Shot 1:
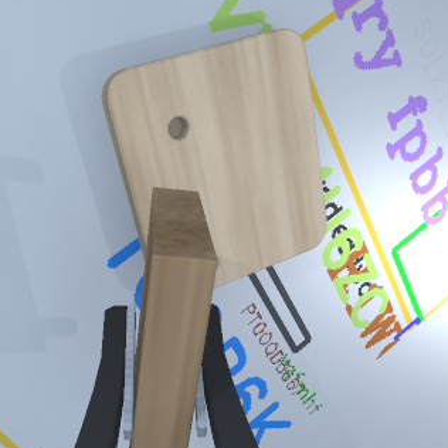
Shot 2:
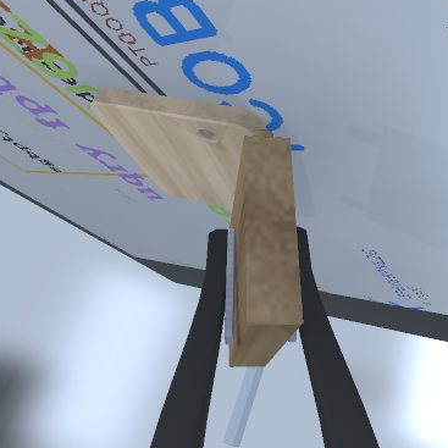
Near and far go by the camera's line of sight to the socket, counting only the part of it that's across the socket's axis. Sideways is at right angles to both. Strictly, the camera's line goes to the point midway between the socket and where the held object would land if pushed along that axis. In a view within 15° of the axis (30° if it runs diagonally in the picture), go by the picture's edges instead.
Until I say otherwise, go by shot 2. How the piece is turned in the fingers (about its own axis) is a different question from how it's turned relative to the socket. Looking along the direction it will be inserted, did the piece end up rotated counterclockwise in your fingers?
No
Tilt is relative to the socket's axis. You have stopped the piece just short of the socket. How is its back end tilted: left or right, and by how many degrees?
Right, 19°
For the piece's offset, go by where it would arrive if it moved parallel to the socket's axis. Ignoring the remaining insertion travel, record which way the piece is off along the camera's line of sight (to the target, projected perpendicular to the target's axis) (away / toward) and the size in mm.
Toward, 25 mm
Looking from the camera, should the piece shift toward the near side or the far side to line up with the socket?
Far side
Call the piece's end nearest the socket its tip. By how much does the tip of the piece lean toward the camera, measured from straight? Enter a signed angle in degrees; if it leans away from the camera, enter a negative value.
-10°
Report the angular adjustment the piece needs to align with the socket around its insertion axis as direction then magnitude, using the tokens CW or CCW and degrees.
CCW 19
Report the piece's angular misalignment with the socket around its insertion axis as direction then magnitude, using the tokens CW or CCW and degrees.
CW 19
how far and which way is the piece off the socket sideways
10 mm right
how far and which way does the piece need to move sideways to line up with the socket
10 mm left
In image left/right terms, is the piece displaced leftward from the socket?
No
